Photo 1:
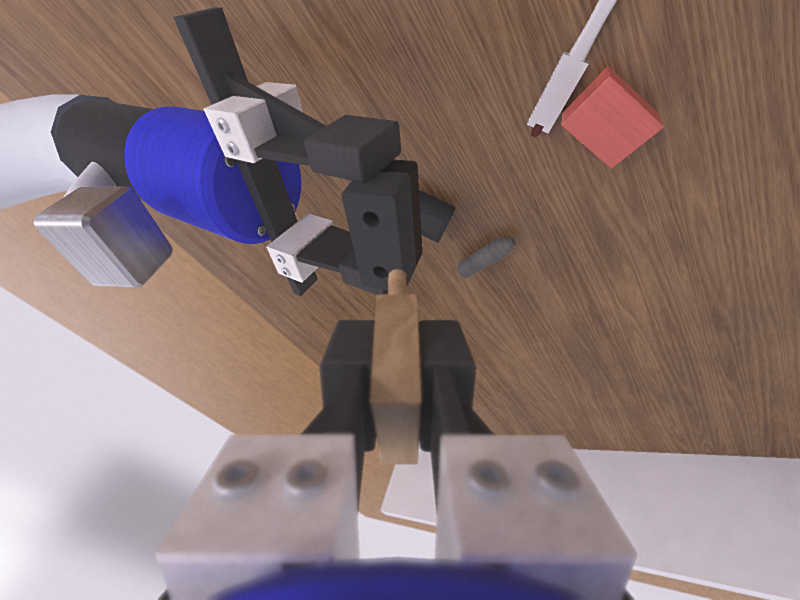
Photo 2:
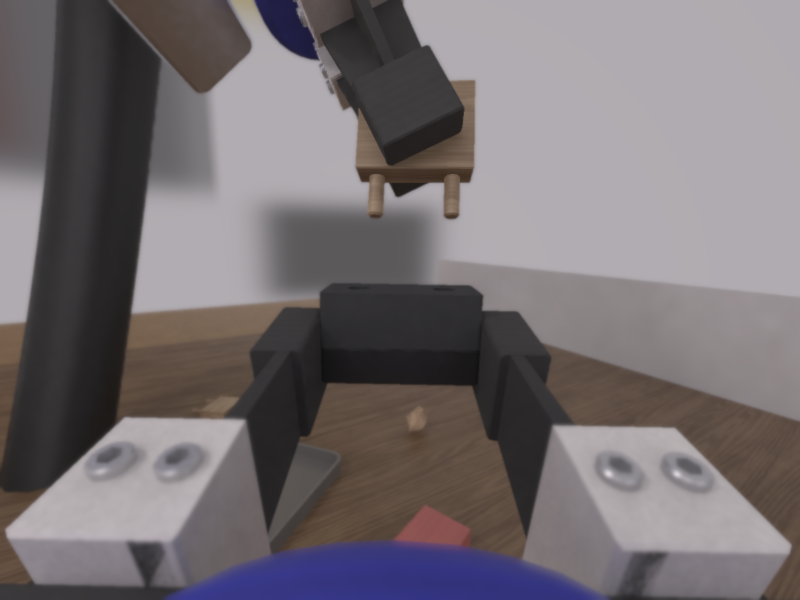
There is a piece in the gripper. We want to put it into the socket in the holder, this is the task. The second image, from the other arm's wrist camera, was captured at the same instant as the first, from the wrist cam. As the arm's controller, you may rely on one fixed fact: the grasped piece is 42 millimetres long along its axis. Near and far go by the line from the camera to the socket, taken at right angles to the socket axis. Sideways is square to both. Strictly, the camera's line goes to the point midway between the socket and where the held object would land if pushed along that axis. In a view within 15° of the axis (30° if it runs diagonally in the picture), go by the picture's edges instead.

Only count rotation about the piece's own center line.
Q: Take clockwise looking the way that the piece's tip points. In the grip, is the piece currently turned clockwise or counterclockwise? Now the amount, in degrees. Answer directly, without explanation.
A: 1.5 degrees counterclockwise
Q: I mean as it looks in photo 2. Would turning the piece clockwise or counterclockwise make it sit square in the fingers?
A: counterclockwise
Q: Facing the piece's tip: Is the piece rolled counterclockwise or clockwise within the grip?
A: clockwise
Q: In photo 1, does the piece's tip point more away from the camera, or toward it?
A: away
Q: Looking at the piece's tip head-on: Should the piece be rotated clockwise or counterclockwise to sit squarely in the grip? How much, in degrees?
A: 1.5 degrees counterclockwise
